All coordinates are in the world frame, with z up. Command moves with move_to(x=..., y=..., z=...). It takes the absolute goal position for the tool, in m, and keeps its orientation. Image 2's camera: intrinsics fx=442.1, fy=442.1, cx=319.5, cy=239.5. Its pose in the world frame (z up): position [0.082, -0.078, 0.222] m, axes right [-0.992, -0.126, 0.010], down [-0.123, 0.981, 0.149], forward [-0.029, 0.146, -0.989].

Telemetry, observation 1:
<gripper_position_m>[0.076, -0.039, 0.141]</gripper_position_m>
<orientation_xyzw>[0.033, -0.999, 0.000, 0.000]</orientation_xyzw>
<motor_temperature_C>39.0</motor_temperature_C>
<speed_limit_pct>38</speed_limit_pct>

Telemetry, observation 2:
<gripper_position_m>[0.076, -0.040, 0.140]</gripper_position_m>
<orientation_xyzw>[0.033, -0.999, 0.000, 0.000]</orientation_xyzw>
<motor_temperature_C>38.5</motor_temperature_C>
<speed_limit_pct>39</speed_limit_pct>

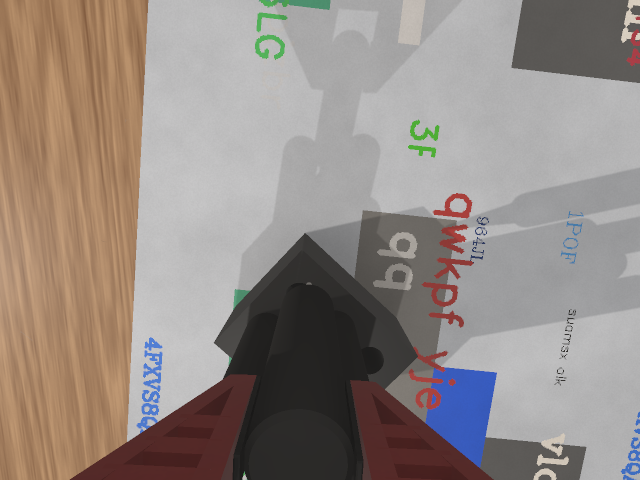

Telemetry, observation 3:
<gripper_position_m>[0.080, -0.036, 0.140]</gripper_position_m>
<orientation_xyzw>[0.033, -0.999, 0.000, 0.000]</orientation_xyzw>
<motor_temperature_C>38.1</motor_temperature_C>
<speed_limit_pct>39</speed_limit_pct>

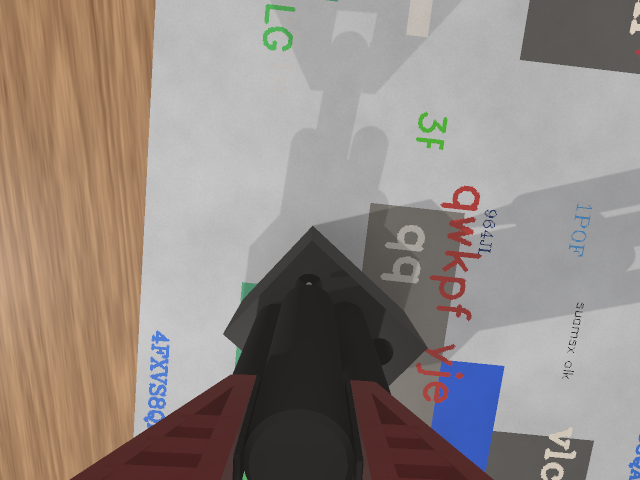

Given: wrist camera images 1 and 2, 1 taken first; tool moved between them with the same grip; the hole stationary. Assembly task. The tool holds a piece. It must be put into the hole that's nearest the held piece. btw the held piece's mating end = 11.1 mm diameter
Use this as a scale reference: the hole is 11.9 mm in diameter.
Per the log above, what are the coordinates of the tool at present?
[0.080, -0.036, 0.140]
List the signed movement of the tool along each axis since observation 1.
[0.004, 0.003, -0.001]
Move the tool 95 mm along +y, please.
move_to(x=0.080, y=0.059, z=0.140)
